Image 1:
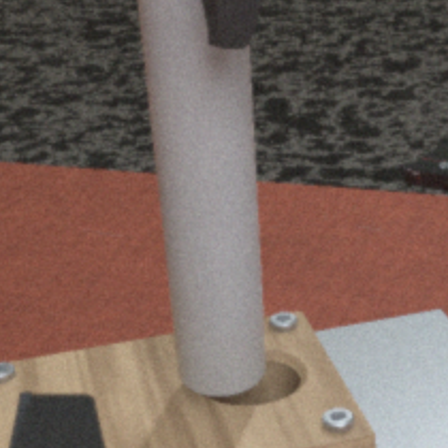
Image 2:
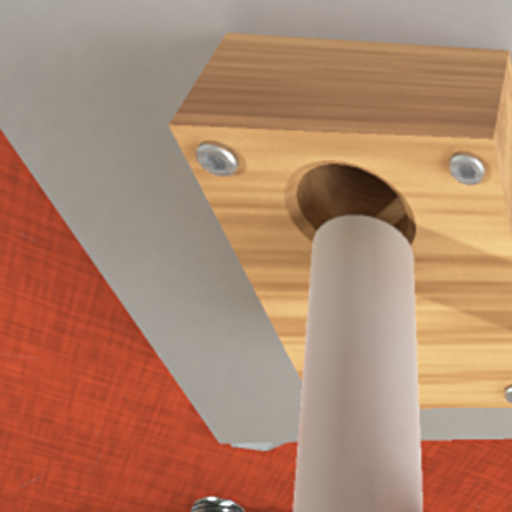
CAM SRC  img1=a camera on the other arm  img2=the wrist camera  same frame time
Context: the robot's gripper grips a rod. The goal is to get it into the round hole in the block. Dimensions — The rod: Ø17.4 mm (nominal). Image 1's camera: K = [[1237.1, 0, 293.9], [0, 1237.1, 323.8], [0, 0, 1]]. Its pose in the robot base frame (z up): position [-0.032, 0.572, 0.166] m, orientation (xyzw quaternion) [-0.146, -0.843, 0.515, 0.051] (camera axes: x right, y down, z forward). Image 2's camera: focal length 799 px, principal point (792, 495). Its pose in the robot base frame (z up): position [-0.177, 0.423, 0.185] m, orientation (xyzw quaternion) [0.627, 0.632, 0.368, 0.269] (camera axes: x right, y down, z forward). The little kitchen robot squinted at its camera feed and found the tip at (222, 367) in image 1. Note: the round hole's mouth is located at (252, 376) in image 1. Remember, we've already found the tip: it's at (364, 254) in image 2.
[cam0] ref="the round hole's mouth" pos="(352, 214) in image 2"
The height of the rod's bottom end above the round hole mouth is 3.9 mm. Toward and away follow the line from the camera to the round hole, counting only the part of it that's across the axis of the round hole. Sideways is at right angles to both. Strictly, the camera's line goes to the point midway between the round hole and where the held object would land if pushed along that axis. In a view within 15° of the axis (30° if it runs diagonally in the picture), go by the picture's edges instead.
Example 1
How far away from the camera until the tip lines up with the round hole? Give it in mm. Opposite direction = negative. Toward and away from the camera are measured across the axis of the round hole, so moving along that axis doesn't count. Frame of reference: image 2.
-5

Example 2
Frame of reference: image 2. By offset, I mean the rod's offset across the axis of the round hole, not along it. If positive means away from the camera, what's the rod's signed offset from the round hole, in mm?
+5 mm

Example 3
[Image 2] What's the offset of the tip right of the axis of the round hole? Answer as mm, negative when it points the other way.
4

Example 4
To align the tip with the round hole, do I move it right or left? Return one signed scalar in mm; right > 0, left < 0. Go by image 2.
-4
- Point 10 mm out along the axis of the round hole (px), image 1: (248, 332)
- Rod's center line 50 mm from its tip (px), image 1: (204, 142)
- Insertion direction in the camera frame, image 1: [0.06, 0.88, 0.46]
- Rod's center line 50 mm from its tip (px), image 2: (361, 447)
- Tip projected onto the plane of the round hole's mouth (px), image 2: (368, 241)
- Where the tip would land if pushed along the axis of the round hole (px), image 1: (223, 384)
